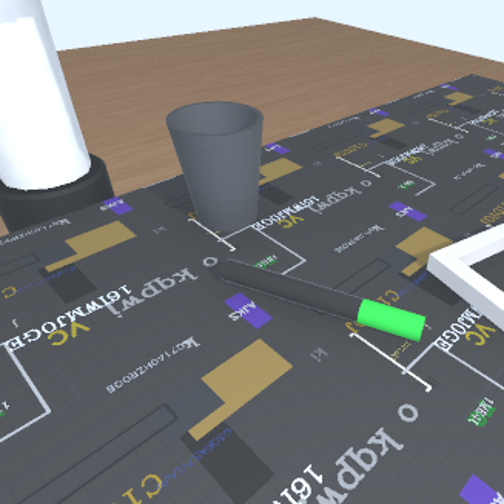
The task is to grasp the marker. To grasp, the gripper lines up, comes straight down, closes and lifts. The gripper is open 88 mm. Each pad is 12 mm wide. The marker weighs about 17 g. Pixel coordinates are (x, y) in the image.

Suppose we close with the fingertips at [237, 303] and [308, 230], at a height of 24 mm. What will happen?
The fingers miss it, and close on air.
